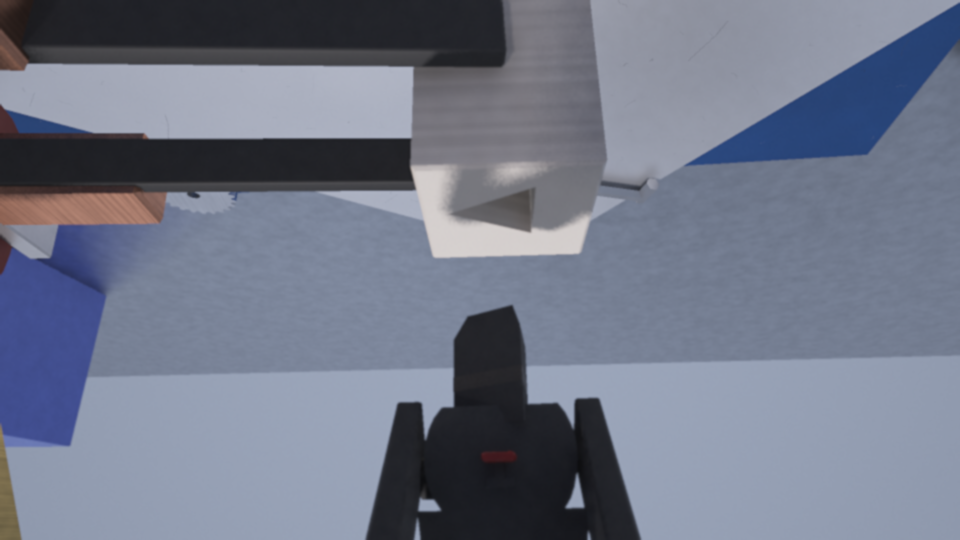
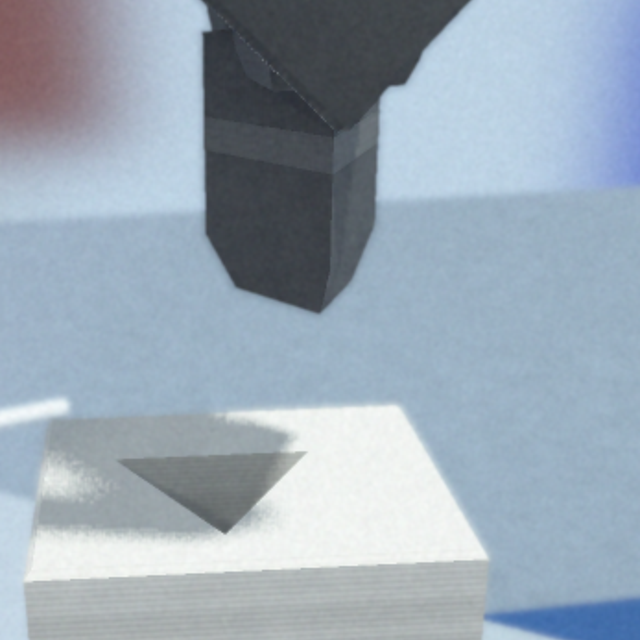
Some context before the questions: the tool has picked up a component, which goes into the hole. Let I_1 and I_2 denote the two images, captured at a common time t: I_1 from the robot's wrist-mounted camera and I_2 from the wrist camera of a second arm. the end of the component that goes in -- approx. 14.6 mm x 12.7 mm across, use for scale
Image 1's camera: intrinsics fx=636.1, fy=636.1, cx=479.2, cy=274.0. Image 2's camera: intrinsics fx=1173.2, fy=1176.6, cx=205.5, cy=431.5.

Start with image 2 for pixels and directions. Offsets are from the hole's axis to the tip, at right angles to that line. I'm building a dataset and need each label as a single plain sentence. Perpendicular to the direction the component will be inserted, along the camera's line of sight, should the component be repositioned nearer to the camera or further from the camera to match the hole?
It should be repositioned further from the camera.

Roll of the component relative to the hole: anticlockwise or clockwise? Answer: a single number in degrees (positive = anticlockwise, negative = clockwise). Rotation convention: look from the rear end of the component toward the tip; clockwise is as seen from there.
6
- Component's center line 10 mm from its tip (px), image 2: (304, 170)
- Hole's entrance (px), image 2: (215, 479)
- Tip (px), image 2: (302, 294)
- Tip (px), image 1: (498, 314)
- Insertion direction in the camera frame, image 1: [-0.02, -0.93, 0.38]
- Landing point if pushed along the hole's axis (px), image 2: (299, 483)
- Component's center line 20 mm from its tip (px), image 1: (502, 425)
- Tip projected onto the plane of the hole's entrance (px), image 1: (496, 230)
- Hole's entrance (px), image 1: (504, 212)
